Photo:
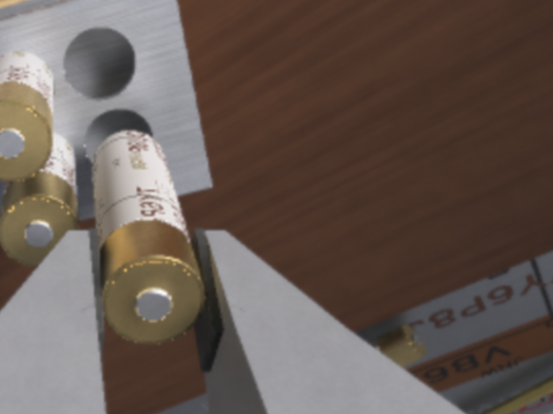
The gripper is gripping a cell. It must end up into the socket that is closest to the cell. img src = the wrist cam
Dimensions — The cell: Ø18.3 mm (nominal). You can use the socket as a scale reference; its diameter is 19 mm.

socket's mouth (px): [118, 142]
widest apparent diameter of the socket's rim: 70 px
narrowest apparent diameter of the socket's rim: 65 px
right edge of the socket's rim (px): [152, 133]
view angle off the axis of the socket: 19.6 degrees
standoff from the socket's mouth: 17 mm
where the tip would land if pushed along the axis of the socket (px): [122, 142]
